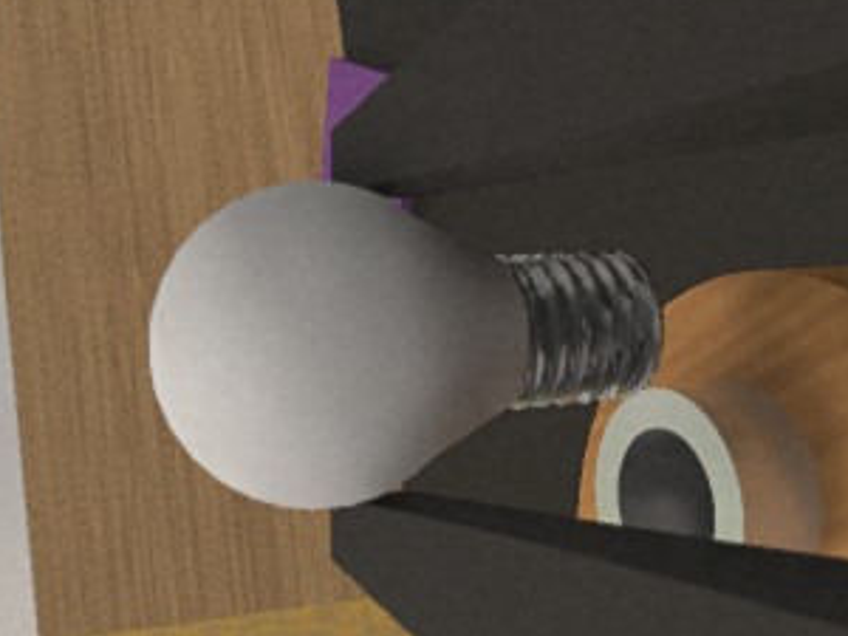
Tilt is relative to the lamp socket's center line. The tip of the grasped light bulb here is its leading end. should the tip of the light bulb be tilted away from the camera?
yes

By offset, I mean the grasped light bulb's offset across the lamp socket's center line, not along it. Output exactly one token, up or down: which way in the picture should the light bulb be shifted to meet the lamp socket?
down

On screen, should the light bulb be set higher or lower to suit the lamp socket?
lower

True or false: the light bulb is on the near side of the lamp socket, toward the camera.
True

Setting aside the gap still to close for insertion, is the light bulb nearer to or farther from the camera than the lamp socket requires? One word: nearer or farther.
nearer
